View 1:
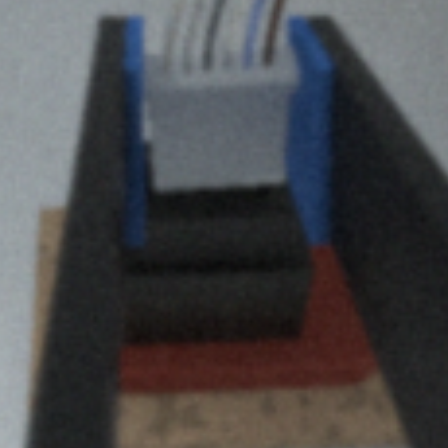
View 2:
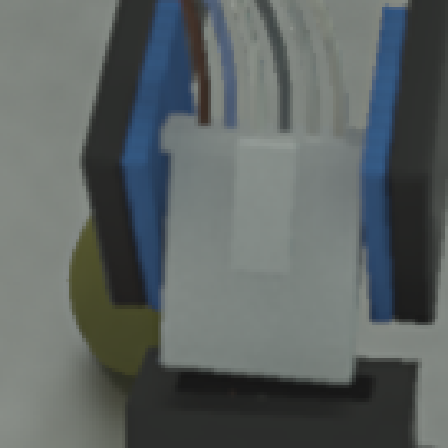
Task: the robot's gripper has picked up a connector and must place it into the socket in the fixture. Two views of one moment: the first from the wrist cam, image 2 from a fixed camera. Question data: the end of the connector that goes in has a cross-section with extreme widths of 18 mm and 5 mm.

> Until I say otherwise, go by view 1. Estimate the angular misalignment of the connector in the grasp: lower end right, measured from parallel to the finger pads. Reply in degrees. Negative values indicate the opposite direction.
3.0
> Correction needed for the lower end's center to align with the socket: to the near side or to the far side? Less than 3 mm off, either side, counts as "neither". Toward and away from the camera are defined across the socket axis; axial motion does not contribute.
neither
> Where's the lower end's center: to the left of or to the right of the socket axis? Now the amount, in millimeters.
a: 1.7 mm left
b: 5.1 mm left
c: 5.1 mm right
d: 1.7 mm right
d
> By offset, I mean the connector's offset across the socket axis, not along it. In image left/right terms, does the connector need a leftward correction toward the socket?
Yes
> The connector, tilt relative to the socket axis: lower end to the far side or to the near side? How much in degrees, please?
3.9 degrees to the far side
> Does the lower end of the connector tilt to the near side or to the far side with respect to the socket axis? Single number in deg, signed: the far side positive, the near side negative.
3.9
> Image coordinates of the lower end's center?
(217, 171)
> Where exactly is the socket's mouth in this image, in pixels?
(204, 177)
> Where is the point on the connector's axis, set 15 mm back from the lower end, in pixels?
(217, 107)
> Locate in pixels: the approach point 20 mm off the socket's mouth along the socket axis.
(211, 82)
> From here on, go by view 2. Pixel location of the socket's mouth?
(274, 383)
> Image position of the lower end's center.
(257, 366)
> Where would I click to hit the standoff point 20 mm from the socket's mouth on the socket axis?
(274, 185)
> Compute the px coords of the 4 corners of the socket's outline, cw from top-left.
(181, 366), (375, 375), (371, 401), (173, 391)
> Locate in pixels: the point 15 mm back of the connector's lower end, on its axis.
(266, 215)
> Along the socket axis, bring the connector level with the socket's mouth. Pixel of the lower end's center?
(257, 381)
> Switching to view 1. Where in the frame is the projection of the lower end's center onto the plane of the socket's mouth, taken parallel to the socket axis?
(216, 178)
